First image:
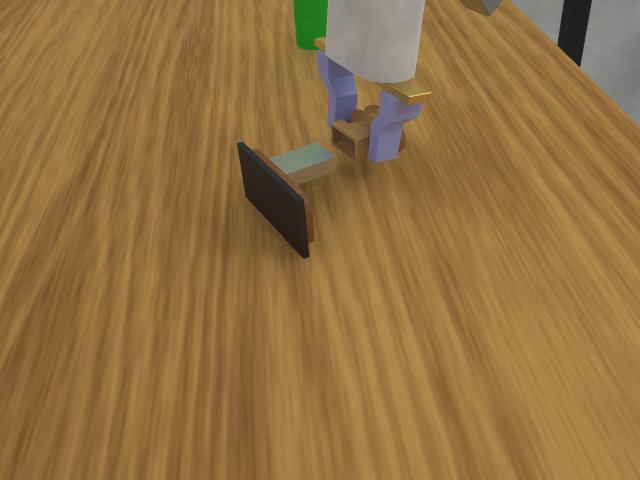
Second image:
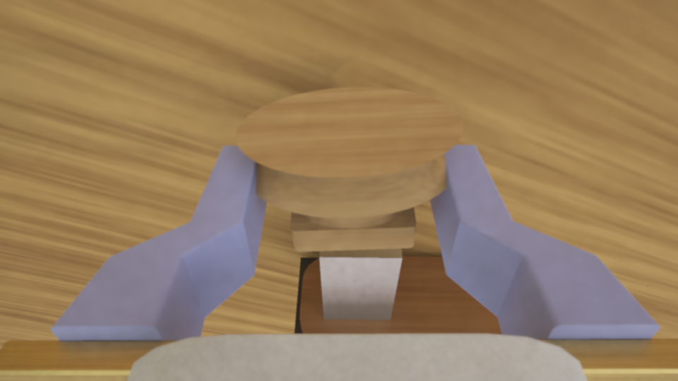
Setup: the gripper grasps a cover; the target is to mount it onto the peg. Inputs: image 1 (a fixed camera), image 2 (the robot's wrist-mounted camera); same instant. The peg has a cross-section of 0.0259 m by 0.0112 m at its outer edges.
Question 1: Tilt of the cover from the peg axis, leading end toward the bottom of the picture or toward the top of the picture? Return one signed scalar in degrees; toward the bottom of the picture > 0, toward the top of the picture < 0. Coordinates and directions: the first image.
0
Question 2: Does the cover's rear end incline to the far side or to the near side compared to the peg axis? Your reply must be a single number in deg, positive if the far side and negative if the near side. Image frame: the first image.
4
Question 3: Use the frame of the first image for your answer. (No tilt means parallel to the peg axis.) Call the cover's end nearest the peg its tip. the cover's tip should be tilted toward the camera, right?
no
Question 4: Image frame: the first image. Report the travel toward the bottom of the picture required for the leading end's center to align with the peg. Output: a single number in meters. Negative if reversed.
0.005
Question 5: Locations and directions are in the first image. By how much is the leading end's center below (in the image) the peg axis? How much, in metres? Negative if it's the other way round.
-0.005
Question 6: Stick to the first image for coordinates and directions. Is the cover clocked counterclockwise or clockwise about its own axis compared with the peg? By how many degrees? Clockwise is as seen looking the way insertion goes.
1° counterclockwise
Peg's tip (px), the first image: (326, 156)
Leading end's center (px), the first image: (343, 142)
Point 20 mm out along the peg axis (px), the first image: (350, 147)
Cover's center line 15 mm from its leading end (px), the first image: (360, 136)
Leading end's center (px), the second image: (353, 224)
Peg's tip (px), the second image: (360, 242)
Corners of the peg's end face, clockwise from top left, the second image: (321, 228), (399, 228), (402, 258), (319, 257)
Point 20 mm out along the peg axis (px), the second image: (362, 203)
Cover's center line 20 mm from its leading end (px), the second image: (350, 175)
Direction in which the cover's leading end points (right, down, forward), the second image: [0.06, 0.67, 0.74]
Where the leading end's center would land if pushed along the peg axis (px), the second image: (352, 254)
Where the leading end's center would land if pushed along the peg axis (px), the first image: (323, 149)
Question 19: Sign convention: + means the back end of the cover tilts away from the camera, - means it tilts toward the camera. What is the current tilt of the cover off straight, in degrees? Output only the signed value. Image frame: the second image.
+2
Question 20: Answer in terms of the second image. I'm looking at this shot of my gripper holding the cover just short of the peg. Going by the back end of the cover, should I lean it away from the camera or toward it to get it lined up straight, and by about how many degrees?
Toward the camera, 2°
